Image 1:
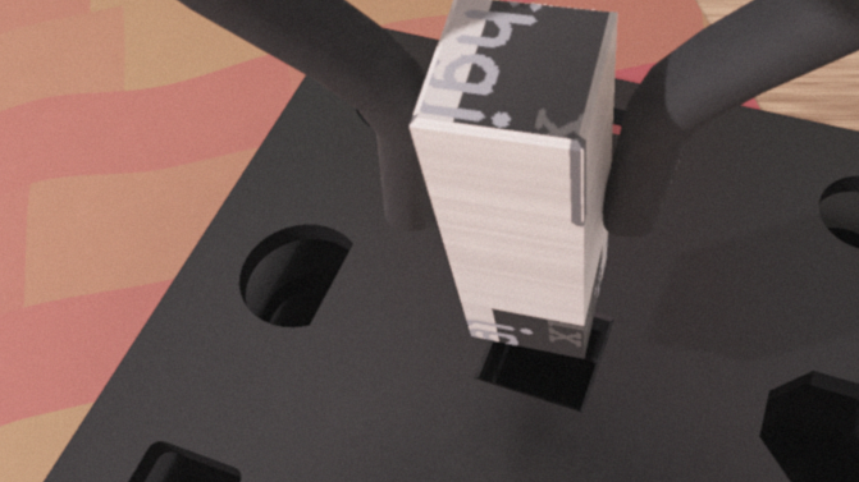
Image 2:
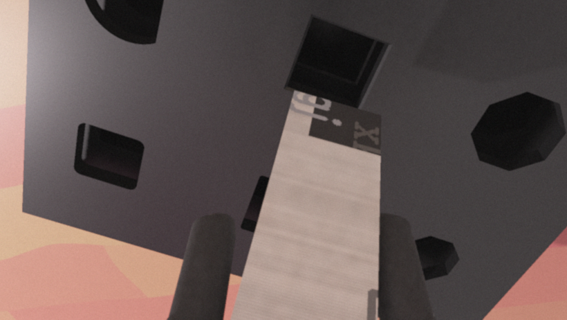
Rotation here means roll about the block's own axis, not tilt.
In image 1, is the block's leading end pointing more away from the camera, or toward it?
Away
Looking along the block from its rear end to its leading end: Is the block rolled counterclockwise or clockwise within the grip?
Clockwise
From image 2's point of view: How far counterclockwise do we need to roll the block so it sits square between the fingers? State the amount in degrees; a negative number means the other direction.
+14
